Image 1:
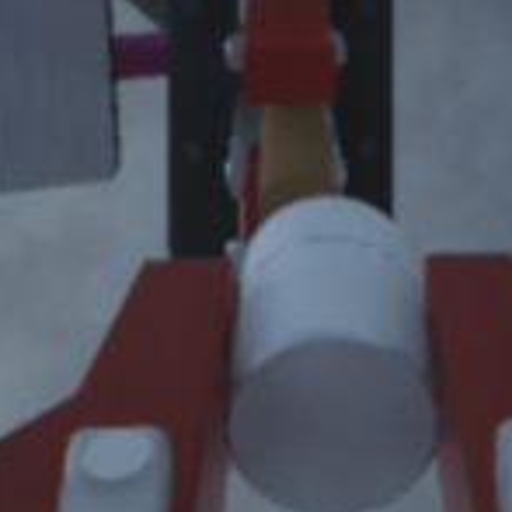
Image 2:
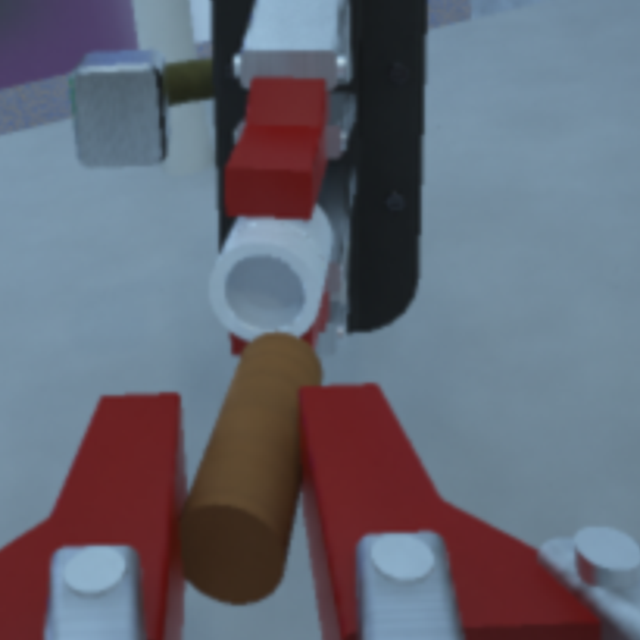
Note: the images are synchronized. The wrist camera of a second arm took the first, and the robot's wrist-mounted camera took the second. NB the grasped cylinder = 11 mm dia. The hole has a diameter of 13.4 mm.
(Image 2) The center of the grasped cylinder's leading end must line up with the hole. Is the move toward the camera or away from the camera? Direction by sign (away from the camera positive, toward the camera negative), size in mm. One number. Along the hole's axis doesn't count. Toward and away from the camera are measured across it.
5.9

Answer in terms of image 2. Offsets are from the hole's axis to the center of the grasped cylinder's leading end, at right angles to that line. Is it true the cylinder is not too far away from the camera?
Yes

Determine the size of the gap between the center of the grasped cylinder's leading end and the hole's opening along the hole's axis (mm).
28.0

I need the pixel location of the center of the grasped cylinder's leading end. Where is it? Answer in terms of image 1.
(297, 210)

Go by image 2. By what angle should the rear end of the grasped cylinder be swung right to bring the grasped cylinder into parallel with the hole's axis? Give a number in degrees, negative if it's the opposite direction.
1.0

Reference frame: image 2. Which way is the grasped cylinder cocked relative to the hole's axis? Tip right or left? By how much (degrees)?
1.0° right

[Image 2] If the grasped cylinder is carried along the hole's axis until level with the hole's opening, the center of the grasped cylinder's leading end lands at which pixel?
(305, 273)

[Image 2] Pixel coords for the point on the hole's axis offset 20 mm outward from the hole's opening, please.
(241, 360)

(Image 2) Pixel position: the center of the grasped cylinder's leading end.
(280, 370)

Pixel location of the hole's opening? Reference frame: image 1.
(328, 274)

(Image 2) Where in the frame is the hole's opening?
(263, 294)

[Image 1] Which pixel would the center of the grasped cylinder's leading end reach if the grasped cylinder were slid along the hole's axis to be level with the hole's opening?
(292, 332)

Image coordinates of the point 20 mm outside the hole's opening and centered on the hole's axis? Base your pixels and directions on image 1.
(327, 190)
